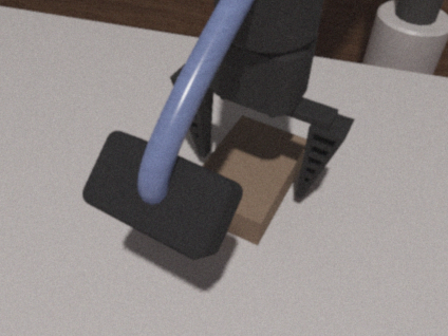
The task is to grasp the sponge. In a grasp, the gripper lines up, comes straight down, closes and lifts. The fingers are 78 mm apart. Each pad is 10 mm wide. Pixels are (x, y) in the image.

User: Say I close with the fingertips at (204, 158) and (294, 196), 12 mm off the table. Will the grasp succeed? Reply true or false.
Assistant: true
